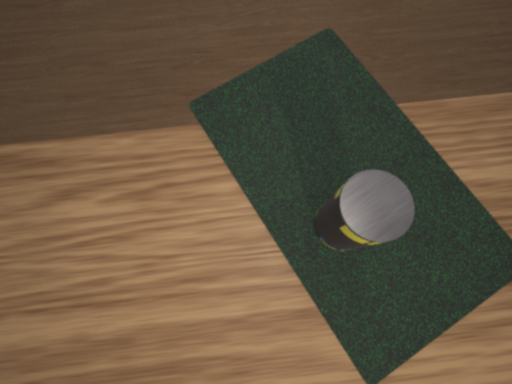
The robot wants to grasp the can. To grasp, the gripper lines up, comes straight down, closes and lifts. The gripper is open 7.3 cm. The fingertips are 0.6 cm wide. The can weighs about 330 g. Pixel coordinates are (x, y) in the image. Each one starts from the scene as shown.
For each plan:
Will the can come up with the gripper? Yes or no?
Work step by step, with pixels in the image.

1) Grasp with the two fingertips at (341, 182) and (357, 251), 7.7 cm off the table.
Way in: clear.
The fingers overlap it by 4.5 cm from their tips.
Width at the pads: 6.4 cm
Once gripped, the pads press on it about 10° from head-on.
Weight: about 330 g
Center of mass: (354, 216), 1.2 cm horizontally from the middle of where it's gripped
The pads can hold that.
Answer: Yes

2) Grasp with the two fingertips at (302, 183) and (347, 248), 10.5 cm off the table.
Way in: clear.
Between the pads: nothing. They close 0.4 cm to the side of it.
Answer: No

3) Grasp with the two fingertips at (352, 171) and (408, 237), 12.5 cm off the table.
Way in: clear.
Between the pads: nothing. They close 0.3 cm short of it.
Answer: No

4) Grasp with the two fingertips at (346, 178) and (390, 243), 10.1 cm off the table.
Way in: clear.
The fingers overlap it by 2.1 cm from their tips.
Width at the pads: 6.5 cm
Once gripped, the pads press on it head-on.
Weight: about 330 g
Center of mass: (354, 216), 0.2 cm horizontally from the middle of where it's gripped
The pads can hold that.
Answer: Yes

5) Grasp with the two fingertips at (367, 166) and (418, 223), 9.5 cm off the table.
Way in: clear.
The fingers overlap it by 2.7 cm from their tips.
They meet a corner or a slope.
That's too steep for friction to hold.
Answer: No

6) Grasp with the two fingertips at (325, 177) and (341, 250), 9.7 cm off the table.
Way in: clear.
The fingers overlap it by 2.5 cm from their tips.
They meet a corner or a slope.
That's too steep for friction to hold.
Answer: No

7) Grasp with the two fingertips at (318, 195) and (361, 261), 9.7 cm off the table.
Way in: clear.
The fingers overlap it by 2.5 cm from their tips.
They meet a corner or a slope.
That's too steep for friction to hold.
Answer: No

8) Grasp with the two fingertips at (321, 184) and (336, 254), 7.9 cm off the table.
Way in: clear.
The fingers overlap it by 4.3 cm from their tips.
They meet a corner or a slope.
That's too steep for friction to hold.
Answer: No
